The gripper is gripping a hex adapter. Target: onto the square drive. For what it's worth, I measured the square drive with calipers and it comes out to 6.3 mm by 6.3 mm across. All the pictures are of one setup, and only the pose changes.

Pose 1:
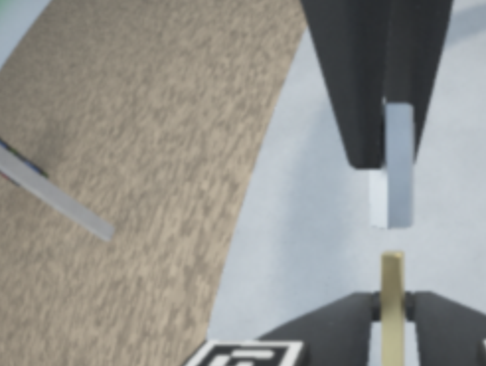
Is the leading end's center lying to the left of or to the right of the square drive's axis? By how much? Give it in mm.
0.1 mm right
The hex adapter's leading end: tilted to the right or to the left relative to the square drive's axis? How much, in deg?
0°
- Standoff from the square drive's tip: 7.8 mm

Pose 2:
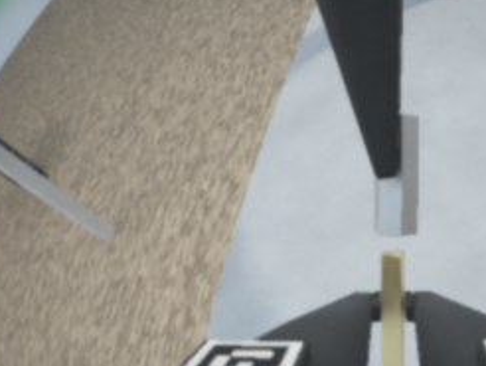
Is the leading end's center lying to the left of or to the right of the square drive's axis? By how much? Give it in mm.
1.0 mm right
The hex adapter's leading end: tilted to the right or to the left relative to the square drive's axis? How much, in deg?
1° left
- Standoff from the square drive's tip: 5.1 mm

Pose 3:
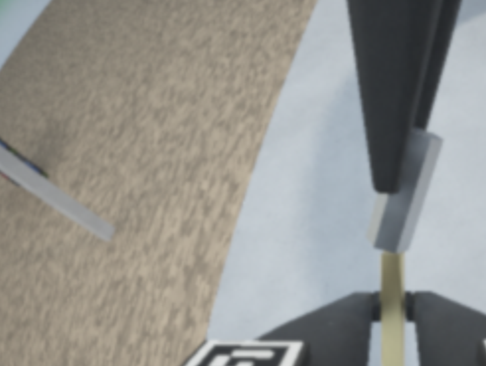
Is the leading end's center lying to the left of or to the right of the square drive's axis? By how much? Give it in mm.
1.6 mm left
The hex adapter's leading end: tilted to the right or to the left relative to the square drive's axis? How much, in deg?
16° left
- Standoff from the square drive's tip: 2.1 mm

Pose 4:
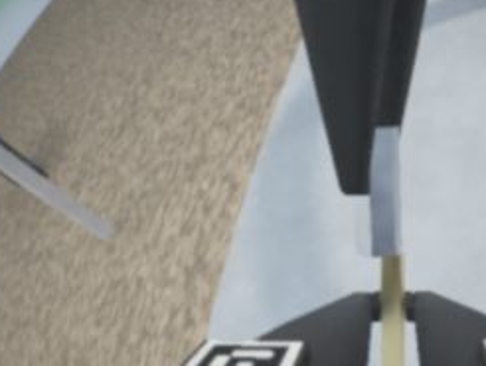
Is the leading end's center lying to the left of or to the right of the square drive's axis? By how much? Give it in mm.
3.9 mm left
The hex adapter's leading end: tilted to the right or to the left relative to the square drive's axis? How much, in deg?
1° right
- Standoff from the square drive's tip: 1.3 mm

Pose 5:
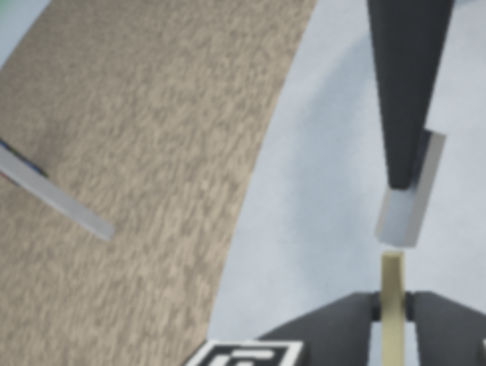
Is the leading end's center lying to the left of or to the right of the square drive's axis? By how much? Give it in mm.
0.5 mm right
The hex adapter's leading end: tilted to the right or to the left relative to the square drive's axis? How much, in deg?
15° left
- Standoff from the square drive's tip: 2.5 mm
